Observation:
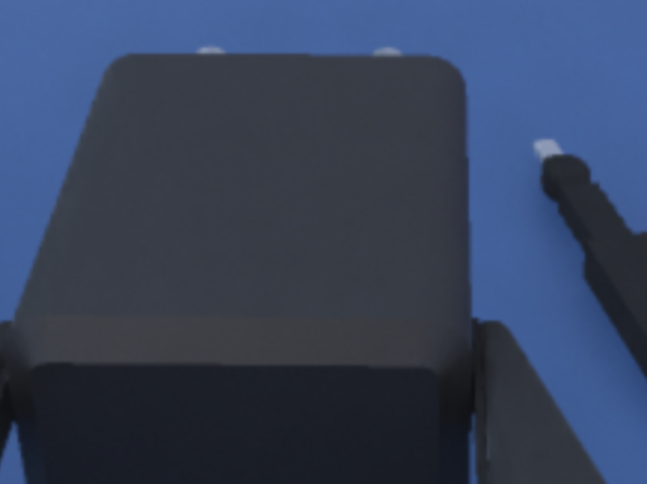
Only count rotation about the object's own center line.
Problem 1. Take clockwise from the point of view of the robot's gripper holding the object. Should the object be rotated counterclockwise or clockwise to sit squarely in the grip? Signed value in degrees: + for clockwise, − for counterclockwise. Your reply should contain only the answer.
0
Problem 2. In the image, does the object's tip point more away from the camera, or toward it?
away
